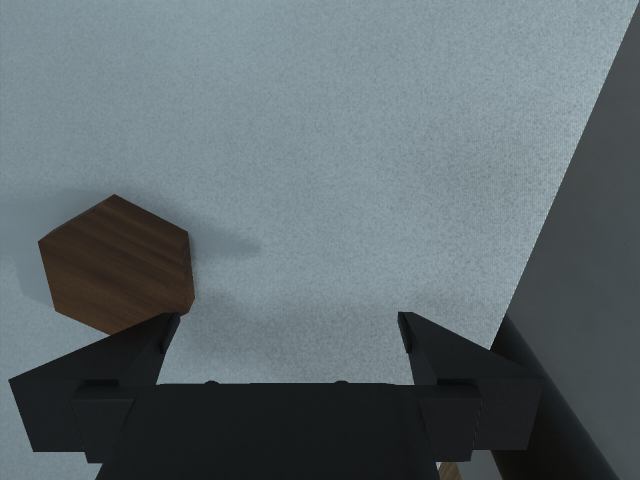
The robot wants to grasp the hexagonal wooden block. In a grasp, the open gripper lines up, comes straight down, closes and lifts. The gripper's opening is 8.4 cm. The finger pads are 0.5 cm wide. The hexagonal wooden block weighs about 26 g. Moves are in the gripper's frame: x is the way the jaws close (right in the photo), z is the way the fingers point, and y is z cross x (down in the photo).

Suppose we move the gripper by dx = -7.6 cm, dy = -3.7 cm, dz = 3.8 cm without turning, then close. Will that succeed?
No.
